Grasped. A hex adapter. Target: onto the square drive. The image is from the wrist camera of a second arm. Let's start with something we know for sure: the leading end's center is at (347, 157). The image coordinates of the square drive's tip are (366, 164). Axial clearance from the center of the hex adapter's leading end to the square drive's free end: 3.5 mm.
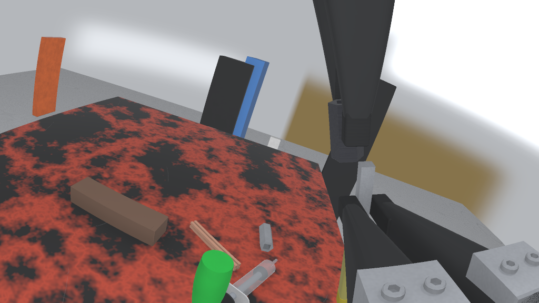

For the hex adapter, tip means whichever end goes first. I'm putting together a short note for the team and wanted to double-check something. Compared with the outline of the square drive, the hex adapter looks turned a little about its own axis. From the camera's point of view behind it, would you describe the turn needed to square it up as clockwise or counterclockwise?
Counterclockwise
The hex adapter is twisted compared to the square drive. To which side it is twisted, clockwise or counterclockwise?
Clockwise
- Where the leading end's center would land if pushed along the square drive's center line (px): (346, 164)
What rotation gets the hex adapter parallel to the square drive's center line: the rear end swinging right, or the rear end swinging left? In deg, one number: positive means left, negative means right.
-5
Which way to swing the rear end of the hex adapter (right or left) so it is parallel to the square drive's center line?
Right
